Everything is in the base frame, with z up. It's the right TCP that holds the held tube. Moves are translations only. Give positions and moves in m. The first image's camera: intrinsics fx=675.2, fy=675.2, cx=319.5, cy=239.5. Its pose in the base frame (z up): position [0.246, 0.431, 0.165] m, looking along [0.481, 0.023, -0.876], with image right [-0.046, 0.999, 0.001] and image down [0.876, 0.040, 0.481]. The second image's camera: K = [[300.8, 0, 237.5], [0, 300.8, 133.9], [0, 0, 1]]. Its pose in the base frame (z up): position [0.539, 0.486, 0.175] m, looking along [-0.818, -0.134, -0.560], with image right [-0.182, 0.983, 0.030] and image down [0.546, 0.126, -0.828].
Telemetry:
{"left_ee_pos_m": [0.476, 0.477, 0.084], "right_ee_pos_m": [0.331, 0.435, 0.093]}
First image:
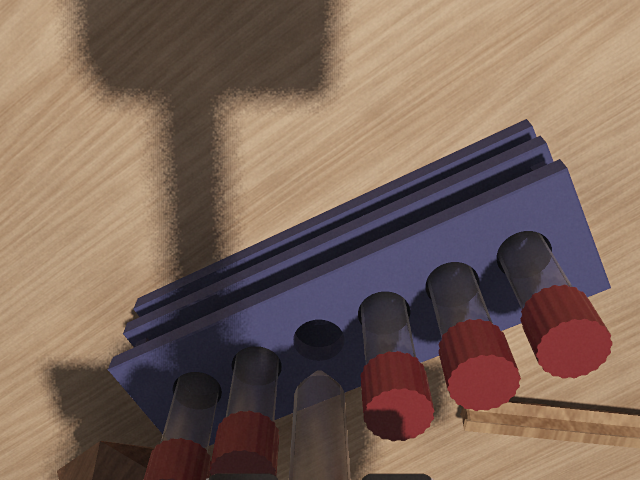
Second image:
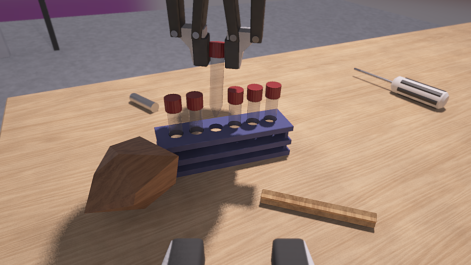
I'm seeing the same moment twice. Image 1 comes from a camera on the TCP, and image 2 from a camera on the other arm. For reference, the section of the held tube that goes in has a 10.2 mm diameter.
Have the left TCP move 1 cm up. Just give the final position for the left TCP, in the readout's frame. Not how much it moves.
[0.476, 0.477, 0.094]
